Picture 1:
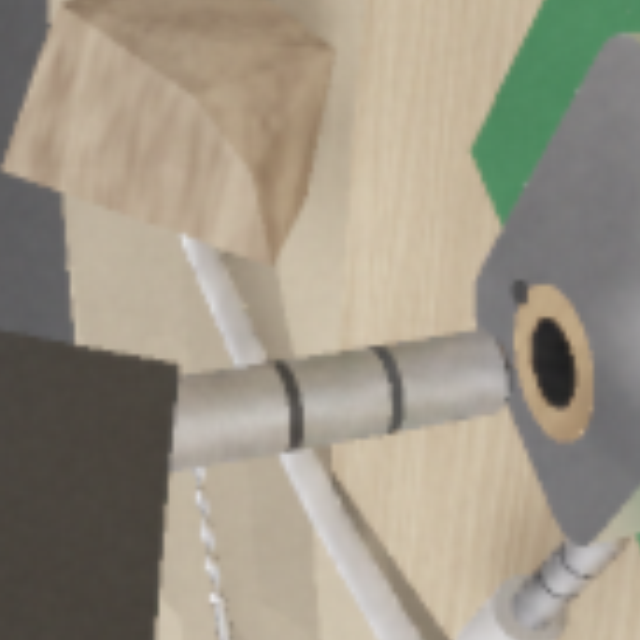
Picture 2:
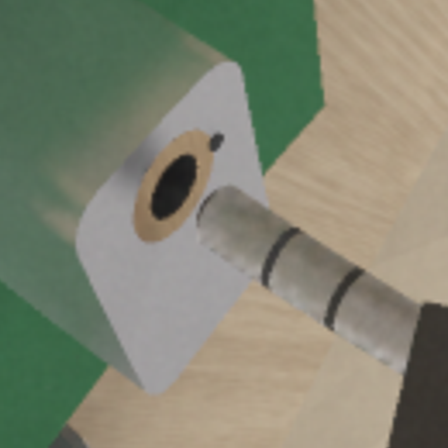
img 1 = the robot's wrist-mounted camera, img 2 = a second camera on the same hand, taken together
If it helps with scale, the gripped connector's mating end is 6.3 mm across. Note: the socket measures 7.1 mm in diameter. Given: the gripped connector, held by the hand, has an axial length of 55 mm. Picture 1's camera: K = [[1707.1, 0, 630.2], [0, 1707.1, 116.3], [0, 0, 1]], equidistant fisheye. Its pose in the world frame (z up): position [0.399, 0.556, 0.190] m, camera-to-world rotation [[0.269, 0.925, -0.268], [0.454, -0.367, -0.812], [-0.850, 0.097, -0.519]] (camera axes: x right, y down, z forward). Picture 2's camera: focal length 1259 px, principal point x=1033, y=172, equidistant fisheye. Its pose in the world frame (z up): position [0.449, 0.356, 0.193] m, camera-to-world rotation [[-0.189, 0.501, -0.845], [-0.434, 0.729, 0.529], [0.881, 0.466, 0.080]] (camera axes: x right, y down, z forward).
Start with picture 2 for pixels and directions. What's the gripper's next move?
It's lined up and straight, so push it straight in.
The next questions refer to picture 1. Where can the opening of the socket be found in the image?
x=553, y=363
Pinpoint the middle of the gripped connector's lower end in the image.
x=497, y=369
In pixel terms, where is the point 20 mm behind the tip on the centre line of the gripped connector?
x=239, y=413
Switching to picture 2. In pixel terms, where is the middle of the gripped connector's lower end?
x=210, y=209
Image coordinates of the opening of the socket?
x=174, y=186
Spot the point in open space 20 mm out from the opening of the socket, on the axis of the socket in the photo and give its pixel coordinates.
x=332, y=291
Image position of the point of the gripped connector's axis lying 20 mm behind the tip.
x=374, y=317
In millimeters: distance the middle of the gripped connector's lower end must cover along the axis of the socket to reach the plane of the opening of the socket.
4.6 mm
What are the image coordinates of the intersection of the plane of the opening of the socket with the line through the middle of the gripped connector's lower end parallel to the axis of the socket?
x=175, y=186
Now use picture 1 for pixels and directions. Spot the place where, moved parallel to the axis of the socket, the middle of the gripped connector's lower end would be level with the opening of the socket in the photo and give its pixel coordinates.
x=552, y=359
